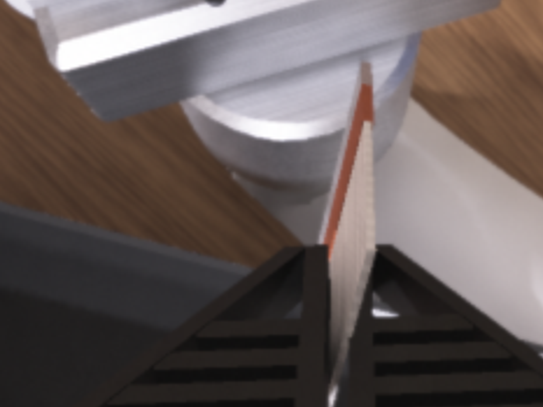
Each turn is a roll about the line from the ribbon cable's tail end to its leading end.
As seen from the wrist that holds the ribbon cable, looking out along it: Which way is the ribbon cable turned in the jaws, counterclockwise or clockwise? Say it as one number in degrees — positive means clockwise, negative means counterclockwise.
14
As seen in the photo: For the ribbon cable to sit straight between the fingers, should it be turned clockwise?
no
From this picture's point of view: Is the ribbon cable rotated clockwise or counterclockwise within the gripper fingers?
clockwise
